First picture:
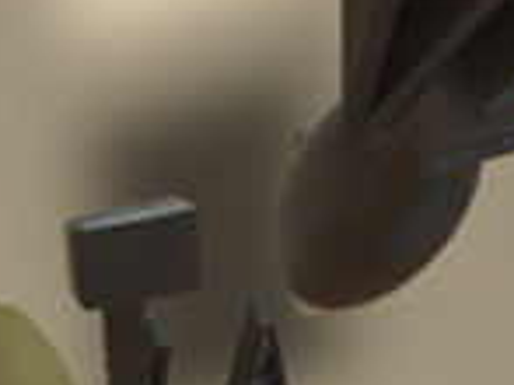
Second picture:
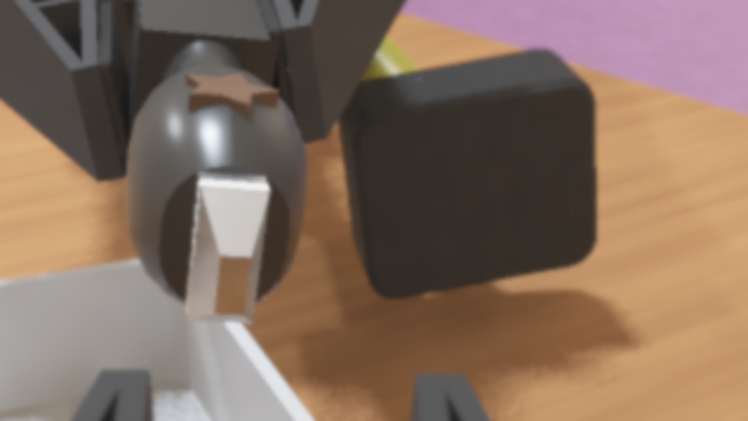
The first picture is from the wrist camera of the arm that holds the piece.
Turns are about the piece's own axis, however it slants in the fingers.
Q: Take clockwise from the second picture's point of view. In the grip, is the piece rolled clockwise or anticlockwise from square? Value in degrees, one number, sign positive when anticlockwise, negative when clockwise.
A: -15.9
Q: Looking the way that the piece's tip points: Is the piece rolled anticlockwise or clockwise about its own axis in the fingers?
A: Anticlockwise
